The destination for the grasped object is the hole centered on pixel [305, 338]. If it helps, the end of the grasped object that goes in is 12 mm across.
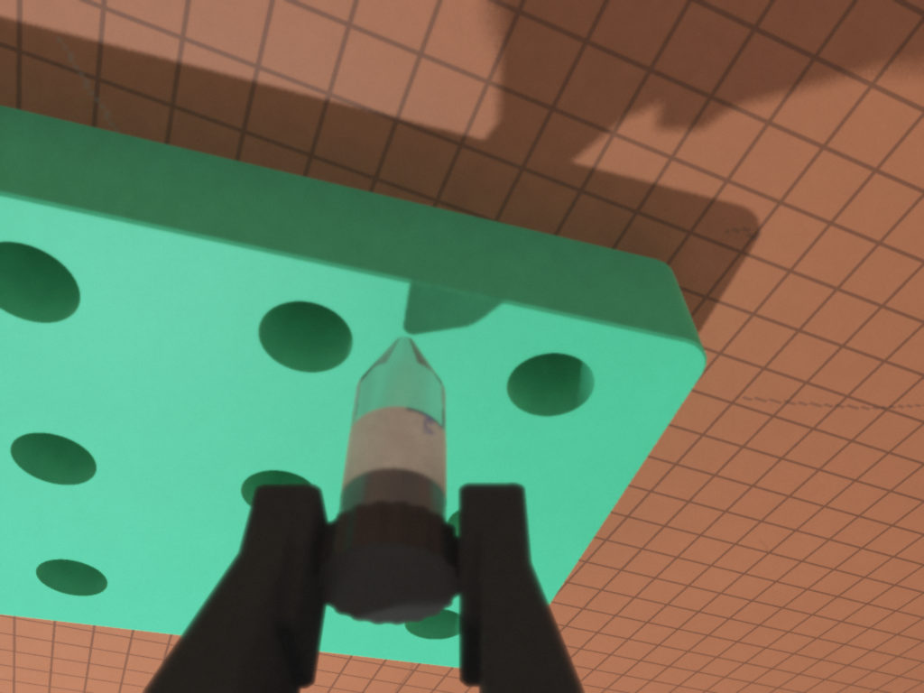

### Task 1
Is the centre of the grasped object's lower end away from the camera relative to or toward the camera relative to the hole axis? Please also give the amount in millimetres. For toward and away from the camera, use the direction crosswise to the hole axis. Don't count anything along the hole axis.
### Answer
toward, 4.1 mm

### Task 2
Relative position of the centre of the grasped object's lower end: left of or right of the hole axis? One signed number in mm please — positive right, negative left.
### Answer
+14.2

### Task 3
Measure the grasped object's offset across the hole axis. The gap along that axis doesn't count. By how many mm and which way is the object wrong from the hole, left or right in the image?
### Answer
14.2 mm right

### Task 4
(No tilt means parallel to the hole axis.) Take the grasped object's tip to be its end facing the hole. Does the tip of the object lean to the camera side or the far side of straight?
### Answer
It leans to the far side, by 2°.

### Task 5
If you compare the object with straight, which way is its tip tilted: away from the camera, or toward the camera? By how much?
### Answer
Away from the camera, 2 degrees

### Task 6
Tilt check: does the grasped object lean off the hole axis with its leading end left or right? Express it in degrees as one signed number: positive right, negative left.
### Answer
0
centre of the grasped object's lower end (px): (404, 344)
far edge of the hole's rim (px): (302, 371)
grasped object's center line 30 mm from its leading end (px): (392, 512)
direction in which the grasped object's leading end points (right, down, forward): [-0.02, -0.63, 0.78]
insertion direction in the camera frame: [-0.01, -0.65, 0.76]
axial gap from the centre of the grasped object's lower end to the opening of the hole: 2.5 mm
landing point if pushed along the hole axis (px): (405, 333)
